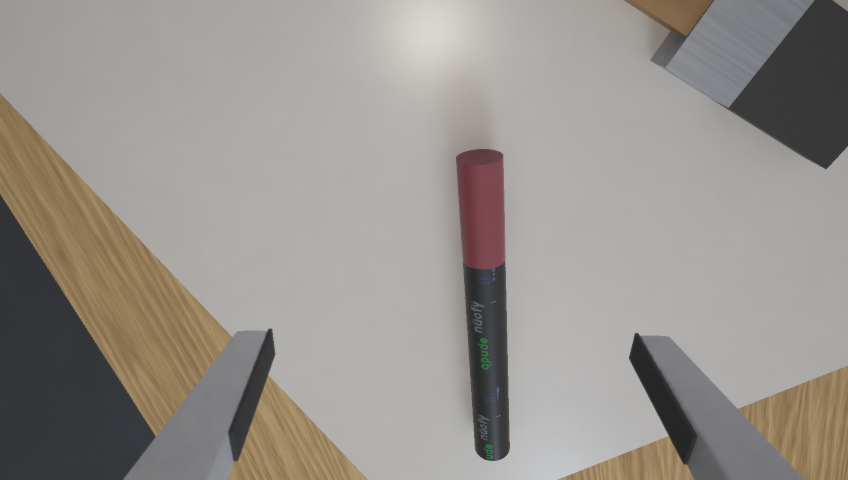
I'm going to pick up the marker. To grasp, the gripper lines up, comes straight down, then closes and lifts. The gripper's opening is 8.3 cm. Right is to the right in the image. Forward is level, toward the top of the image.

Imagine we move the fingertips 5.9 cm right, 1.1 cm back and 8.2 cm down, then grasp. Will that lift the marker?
No

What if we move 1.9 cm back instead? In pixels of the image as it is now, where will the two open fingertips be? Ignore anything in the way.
[284, 403] and [618, 407]

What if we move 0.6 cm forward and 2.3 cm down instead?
[290, 268] and [606, 272]

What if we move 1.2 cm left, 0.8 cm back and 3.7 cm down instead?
[265, 284] and [544, 288]

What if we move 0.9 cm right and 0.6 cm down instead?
[315, 326] and [658, 330]

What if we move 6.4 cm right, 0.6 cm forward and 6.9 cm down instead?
[510, 197] and [752, 201]

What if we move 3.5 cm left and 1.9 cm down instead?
[155, 296] and [473, 300]

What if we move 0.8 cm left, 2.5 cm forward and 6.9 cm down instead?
[286, 143] and [545, 148]
